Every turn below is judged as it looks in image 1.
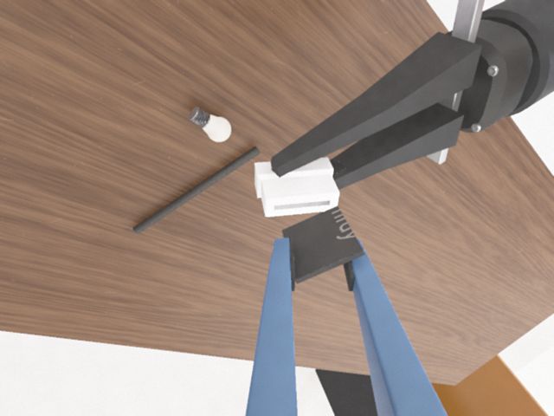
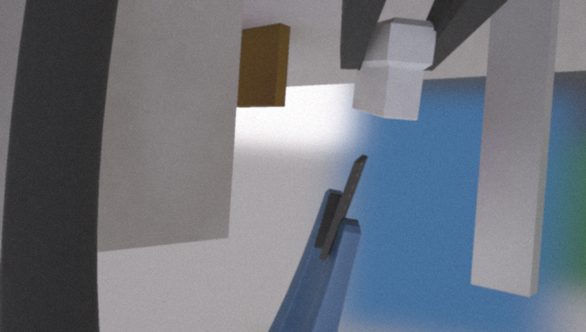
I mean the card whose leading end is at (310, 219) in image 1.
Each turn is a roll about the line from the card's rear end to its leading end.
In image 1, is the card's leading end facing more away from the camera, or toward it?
away
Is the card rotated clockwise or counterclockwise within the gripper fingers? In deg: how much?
counterclockwise, 24°
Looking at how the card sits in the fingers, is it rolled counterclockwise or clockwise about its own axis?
counterclockwise
